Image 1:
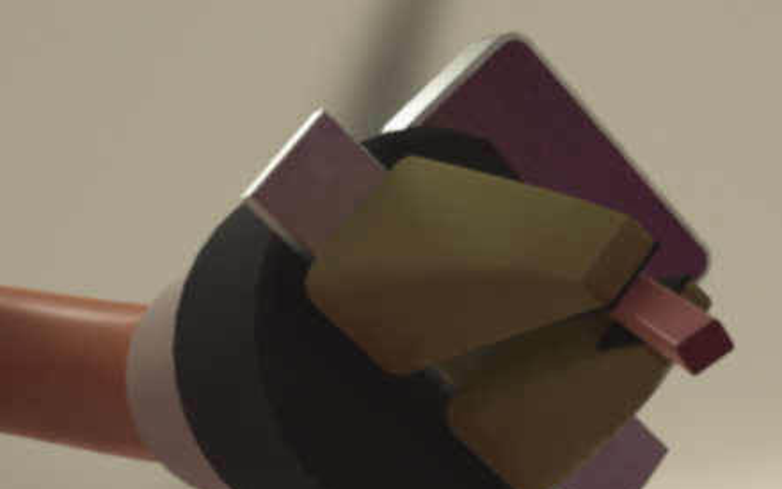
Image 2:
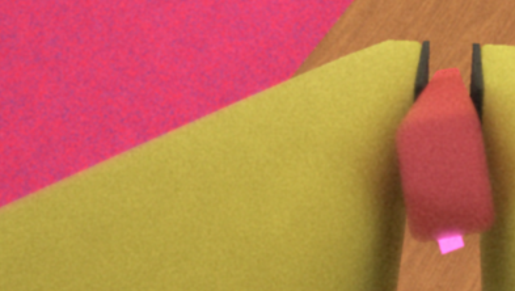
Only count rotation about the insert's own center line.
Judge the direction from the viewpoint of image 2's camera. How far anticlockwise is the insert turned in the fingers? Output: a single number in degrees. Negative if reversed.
12
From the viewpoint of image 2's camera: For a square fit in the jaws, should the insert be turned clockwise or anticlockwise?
clockwise
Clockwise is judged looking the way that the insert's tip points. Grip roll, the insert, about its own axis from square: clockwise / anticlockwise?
anticlockwise
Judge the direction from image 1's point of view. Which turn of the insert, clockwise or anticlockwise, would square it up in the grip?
anticlockwise
